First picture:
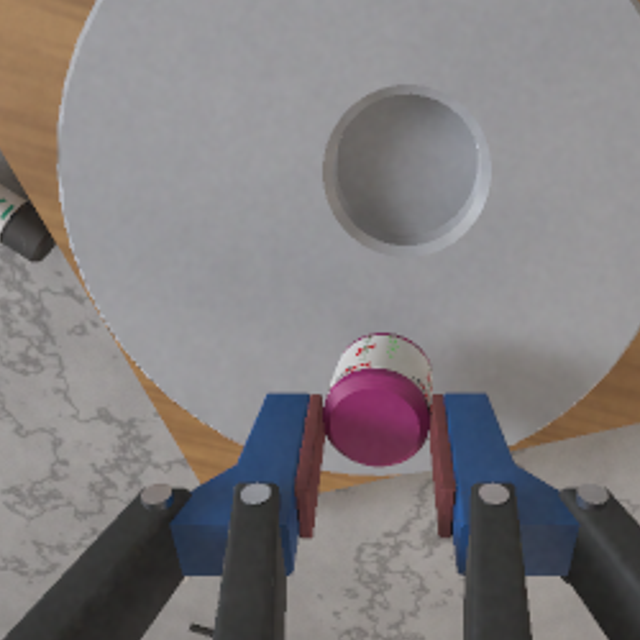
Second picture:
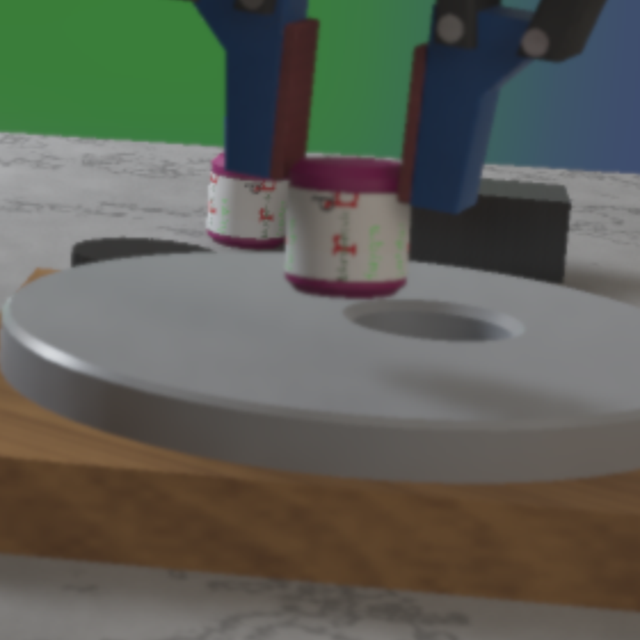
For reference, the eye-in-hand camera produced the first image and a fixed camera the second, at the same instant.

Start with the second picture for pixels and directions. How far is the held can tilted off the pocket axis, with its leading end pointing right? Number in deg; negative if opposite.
2
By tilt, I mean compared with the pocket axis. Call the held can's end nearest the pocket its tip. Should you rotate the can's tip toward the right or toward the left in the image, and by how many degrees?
Toward the left, 2°
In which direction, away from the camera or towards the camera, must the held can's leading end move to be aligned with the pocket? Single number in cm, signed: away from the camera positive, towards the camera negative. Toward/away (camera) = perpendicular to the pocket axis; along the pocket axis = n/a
3.7
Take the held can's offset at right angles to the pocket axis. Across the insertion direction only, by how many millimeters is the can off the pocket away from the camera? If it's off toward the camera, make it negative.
-37 mm
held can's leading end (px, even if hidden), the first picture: [385, 372]
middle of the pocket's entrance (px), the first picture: [406, 176]
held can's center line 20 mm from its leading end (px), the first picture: [376, 419]
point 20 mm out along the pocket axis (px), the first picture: [405, 204]
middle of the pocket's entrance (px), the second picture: [433, 319]
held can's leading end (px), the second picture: [345, 291]
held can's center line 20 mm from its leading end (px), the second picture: [350, 179]
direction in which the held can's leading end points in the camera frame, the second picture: [-0.05, 0.98, 0.17]
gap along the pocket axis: 1.2 cm
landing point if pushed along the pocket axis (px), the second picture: [339, 356]
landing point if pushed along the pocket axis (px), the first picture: [387, 347]
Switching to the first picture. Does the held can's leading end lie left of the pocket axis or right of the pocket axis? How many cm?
left, 0.2 cm
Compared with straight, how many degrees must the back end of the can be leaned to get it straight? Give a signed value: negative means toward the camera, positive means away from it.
+3°
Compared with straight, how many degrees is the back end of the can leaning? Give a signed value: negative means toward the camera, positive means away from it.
-3°
